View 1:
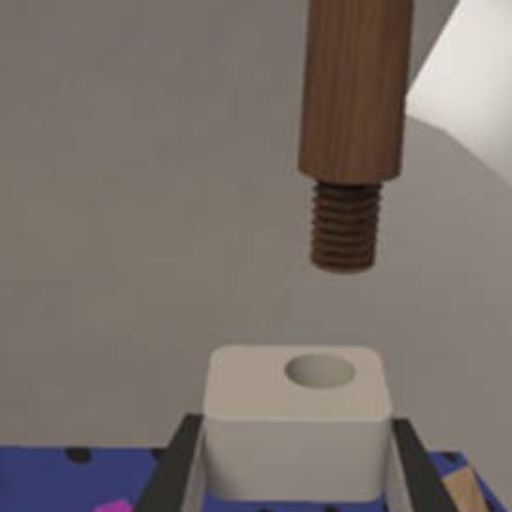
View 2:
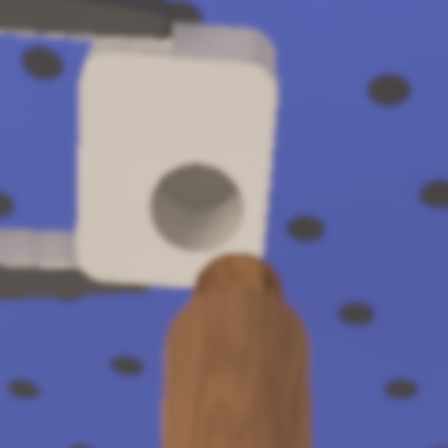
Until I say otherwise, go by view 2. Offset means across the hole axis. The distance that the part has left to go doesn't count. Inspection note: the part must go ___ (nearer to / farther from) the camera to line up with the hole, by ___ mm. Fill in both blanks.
Nearer to, 5 mm
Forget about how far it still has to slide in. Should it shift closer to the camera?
Yes
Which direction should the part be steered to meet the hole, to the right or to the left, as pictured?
It should be steered to the left.
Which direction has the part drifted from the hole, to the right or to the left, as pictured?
It has drifted to the right.
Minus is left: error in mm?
8 mm
